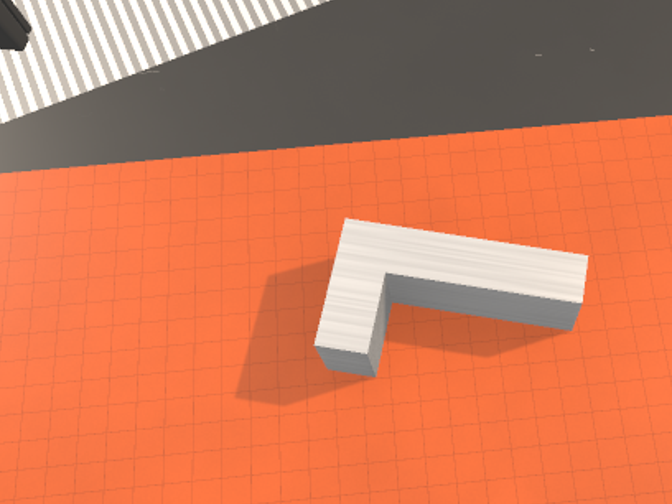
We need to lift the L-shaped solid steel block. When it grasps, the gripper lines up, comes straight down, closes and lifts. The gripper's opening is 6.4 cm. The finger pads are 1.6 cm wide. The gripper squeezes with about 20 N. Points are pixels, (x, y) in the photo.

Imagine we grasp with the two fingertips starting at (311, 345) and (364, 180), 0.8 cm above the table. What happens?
A finger hits the L-shaped solid steel block on the way in.
